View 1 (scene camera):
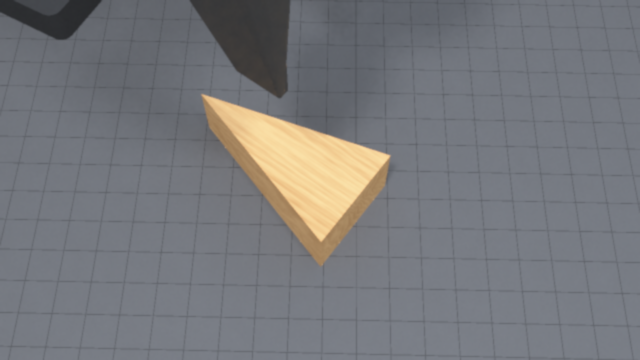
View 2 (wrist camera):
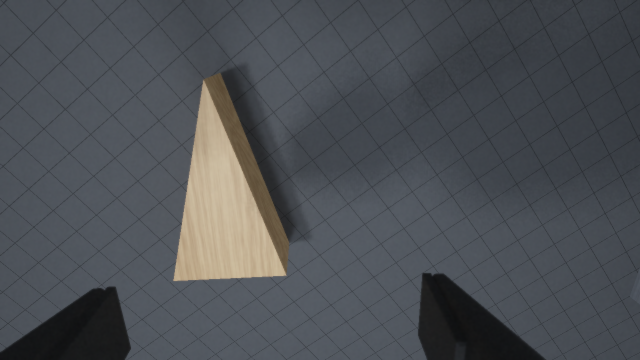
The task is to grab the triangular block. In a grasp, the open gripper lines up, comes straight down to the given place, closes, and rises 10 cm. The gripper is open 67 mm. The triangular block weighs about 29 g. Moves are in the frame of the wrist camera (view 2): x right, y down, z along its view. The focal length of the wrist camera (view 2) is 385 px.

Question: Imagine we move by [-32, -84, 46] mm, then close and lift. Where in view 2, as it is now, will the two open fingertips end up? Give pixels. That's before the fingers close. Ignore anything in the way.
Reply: [99, 26] and [292, 20]

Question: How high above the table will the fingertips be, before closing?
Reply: 16 mm

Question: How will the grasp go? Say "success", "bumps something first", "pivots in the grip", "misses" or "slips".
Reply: misses
